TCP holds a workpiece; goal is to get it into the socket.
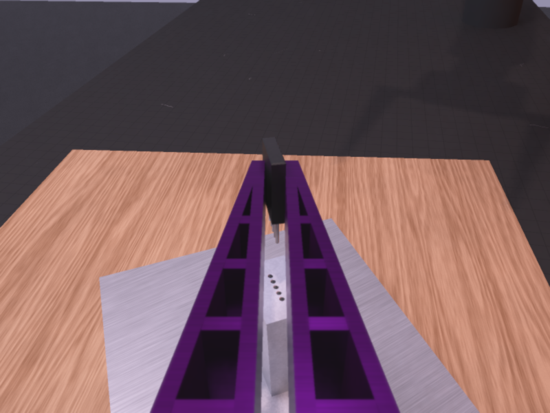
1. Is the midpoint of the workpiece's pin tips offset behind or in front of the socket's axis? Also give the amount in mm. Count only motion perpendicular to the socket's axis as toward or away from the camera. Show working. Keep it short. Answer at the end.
Tip at (273, 230), socket at (276, 287)
Gap along the axis ≈ 20.3 mm
Pushed straight in, it lands at (276, 283)
Its miss has a component of 3.4 px away from the viewer
Scale that way ≈ 2.4 px/mm
Offset = 3.4 / 2.4 = 1.4 mm
=> 1.4 mm behind
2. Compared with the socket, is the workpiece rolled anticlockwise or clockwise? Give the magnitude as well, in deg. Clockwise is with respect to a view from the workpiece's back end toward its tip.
9° clockwise
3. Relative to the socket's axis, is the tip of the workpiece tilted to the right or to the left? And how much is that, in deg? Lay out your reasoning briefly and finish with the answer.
Tip at (273, 230)
20 mm back along its center line: (273, 168)
If it were straight, that would be at (270, 168)
The difference has a component of 2.9 px to the right
At about 3.97 px/mm, that's 2.9 / 3.97 = 0.7 mm
Its back end leans asin(0.7 / 20) = 2° that way, so its tip points to the left
=> 2° left
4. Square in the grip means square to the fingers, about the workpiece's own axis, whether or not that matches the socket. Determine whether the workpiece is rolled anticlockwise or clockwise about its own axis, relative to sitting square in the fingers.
anticlockwise
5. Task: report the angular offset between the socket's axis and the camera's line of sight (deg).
45
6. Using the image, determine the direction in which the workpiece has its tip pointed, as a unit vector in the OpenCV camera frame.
[0.00, 0.82, 0.58]
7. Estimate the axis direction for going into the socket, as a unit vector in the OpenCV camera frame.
[0.04, 0.81, 0.59]
